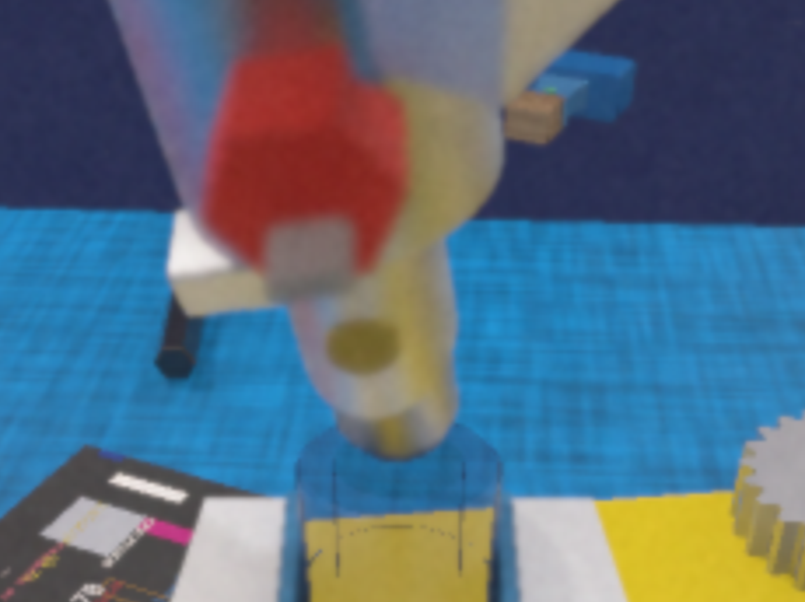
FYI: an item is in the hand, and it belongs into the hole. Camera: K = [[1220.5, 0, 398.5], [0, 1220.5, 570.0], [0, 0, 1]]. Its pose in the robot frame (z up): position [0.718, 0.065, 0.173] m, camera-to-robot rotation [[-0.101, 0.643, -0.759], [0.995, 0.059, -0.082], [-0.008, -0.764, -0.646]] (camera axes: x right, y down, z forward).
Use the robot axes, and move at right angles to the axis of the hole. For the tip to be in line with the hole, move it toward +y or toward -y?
-y
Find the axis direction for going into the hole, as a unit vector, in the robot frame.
[0.07, 0.00, -1.00]
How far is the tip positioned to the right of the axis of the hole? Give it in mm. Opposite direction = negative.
0
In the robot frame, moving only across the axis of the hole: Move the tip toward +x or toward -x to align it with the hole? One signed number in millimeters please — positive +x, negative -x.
-3
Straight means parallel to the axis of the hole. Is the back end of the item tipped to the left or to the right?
left
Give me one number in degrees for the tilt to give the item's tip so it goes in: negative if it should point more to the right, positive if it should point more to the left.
+9°
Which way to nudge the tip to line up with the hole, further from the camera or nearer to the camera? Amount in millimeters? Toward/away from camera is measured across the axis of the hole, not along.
3 mm further
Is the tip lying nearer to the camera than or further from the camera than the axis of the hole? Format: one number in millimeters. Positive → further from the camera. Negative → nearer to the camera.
-3
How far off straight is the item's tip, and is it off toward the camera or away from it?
17°, away from the camera
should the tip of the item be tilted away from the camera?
no
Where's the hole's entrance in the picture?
(399, 462)
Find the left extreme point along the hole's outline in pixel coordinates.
(332, 462)
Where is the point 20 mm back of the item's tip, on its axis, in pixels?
(350, 205)
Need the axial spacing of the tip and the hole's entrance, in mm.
5
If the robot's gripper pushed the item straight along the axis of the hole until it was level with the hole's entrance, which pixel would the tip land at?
(402, 485)
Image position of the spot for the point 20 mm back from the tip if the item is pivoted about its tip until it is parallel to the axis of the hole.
(402, 158)
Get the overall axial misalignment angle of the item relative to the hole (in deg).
19
